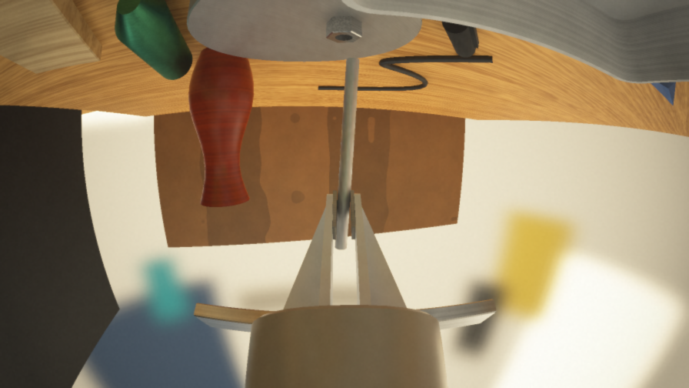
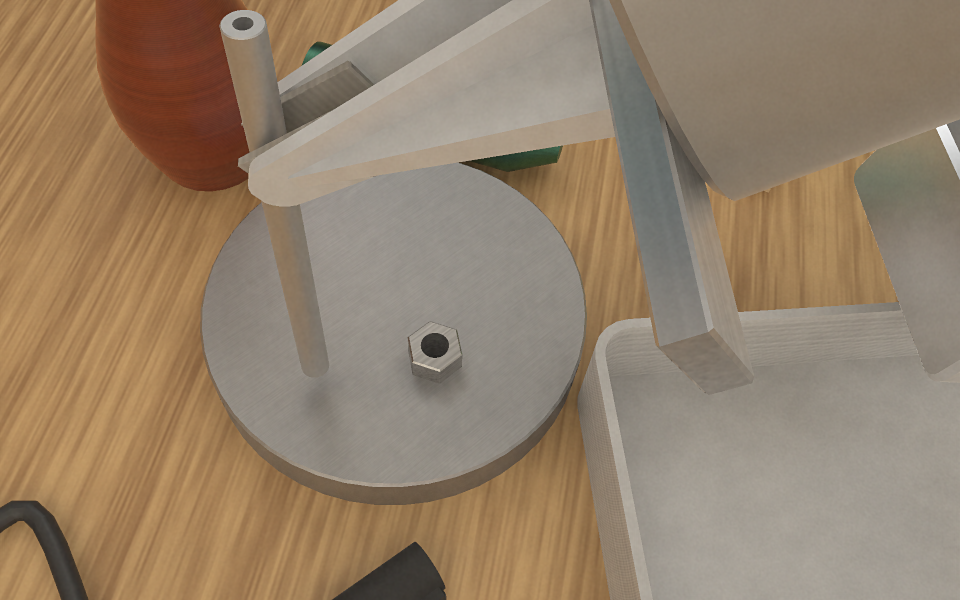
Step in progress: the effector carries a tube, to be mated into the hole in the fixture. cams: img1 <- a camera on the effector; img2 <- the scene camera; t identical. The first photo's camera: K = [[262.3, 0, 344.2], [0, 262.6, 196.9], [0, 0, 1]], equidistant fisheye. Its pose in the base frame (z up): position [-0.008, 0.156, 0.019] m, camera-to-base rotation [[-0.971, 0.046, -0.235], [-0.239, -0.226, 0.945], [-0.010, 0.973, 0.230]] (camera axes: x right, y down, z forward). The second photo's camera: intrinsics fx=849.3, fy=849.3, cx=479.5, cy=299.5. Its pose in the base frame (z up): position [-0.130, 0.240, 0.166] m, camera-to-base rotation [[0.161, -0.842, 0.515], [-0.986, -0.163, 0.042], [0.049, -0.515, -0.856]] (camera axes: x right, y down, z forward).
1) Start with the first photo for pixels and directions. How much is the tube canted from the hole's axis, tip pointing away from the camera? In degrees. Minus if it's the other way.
0.7

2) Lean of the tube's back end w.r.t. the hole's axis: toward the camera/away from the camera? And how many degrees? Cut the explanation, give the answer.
toward, 0.7°

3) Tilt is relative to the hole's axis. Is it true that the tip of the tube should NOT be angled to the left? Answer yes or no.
no

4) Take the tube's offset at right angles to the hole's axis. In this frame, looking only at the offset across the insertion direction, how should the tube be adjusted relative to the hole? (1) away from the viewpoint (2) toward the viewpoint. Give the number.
2

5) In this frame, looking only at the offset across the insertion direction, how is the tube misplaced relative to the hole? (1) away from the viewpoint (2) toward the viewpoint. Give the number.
1

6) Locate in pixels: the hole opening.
x=343, y=37

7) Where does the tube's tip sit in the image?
x=352, y=59

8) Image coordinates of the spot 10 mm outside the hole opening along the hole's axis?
x=343, y=60

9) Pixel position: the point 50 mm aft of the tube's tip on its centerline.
x=346, y=155

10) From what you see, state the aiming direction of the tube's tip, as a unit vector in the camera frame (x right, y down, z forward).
[0.06, -0.97, -0.22]

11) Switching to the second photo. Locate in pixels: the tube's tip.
x=315, y=365

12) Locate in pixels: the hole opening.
x=434, y=345

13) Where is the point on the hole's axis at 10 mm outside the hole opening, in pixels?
x=435, y=325

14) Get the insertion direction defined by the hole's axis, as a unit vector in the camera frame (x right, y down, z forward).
[-0.05, 0.51, 0.86]

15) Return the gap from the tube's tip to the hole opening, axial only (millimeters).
1 mm

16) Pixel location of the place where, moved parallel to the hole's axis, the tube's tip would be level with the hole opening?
x=315, y=367

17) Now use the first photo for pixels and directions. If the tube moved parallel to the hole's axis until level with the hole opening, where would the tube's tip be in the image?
x=352, y=58

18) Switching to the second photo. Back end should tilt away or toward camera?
toward

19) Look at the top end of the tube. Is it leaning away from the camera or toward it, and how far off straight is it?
Away from the camera, 3.0 degrees
